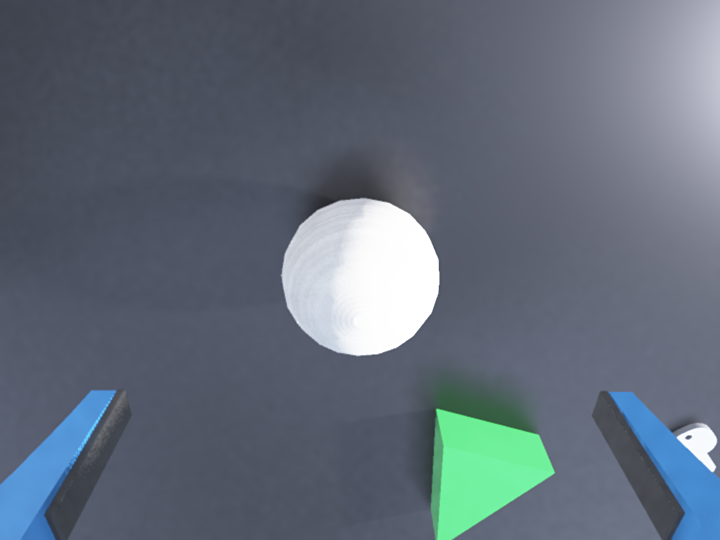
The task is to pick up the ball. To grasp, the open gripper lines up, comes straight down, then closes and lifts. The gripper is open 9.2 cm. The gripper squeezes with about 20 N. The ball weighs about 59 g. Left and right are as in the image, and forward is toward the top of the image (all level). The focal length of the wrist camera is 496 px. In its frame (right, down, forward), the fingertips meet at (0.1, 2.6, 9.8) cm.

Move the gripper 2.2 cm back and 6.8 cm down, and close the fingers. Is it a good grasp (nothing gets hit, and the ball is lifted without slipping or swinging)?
No
